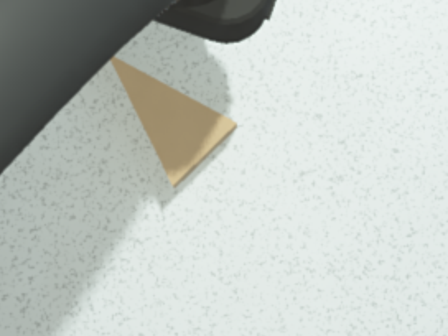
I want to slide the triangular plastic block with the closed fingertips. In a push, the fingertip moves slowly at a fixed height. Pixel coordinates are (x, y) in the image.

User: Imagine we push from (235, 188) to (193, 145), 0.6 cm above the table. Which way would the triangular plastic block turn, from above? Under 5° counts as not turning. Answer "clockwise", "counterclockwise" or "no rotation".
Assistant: no rotation
